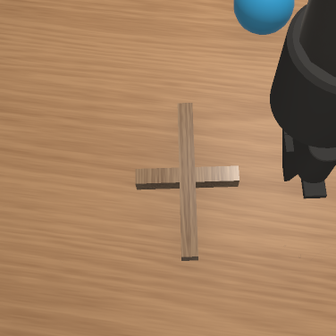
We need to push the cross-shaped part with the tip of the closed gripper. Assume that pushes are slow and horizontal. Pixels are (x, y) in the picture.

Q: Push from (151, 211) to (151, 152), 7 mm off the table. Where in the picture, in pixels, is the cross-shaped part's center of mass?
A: (187, 177)

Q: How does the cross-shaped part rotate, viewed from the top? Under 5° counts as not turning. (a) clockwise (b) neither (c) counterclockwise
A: a
